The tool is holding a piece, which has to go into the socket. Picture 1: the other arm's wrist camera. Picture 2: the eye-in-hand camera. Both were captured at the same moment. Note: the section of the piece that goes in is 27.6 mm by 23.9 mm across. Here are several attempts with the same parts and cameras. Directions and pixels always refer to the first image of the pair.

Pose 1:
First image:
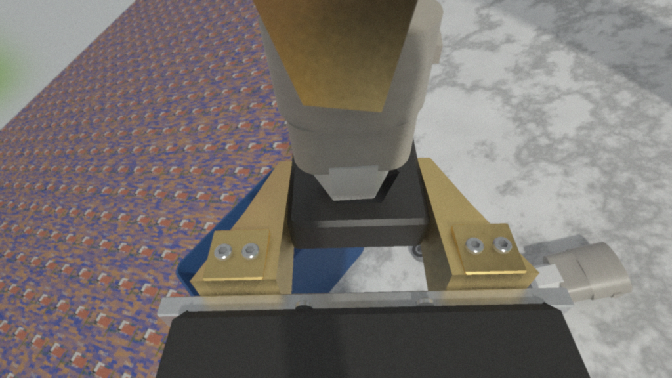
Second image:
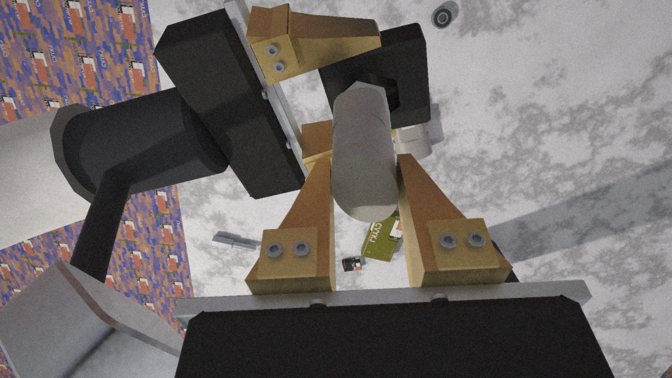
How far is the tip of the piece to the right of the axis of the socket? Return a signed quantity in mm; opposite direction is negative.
-2.4
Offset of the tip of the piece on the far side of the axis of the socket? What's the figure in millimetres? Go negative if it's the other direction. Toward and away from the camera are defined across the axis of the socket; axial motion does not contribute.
-4.5
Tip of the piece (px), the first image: [351, 172]

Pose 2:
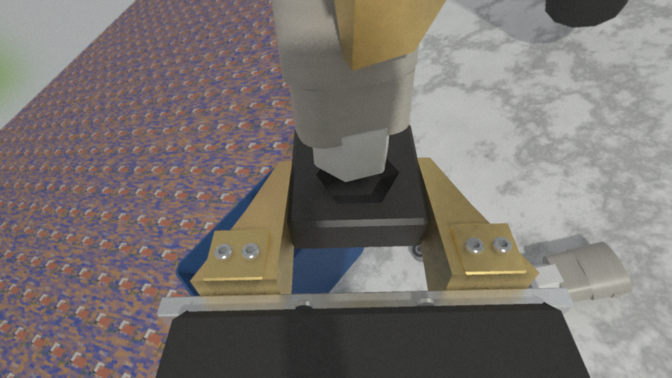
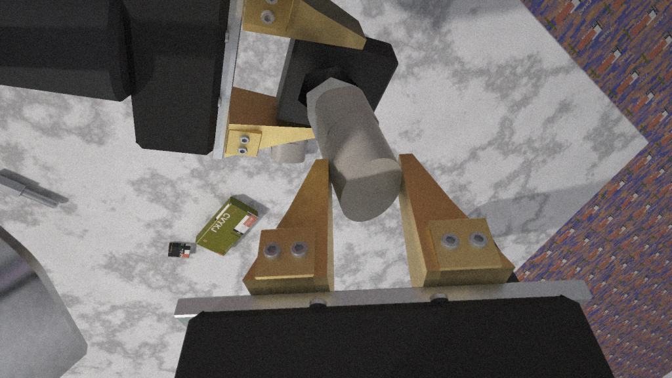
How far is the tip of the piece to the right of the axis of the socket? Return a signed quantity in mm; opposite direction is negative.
-2.2
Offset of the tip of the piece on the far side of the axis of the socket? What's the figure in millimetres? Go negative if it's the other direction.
-0.2
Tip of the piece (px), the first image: [352, 158]

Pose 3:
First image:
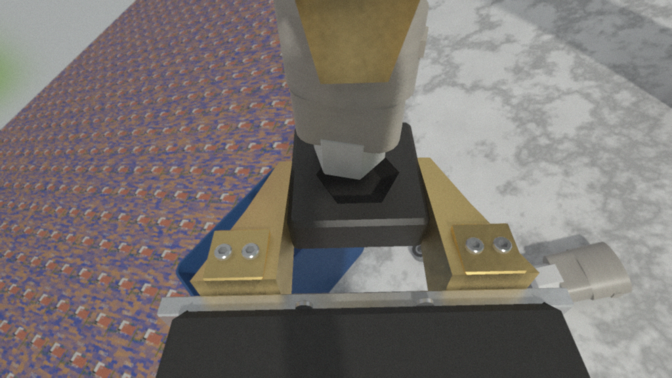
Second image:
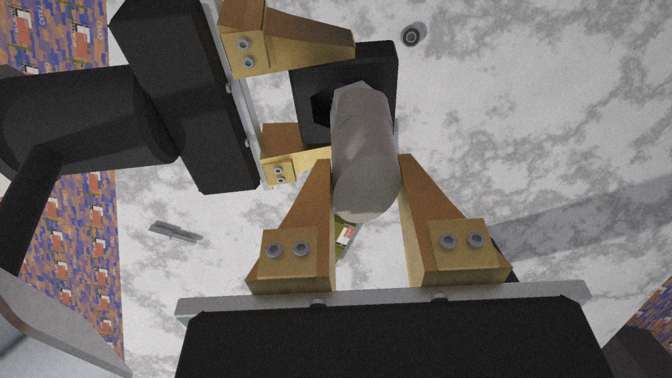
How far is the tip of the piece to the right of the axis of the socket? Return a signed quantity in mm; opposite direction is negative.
-3.5
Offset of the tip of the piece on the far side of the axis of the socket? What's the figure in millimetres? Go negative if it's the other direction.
8.5
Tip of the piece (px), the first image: [348, 154]

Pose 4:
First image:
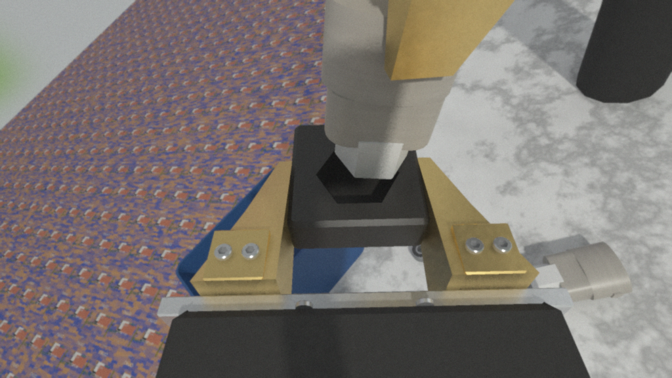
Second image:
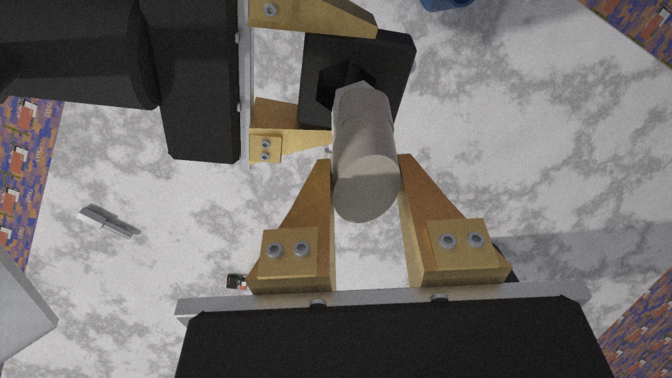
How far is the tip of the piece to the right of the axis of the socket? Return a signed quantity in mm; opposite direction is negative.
4.5
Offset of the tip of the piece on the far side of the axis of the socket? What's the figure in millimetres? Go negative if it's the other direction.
7.6
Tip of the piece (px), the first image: [370, 156]
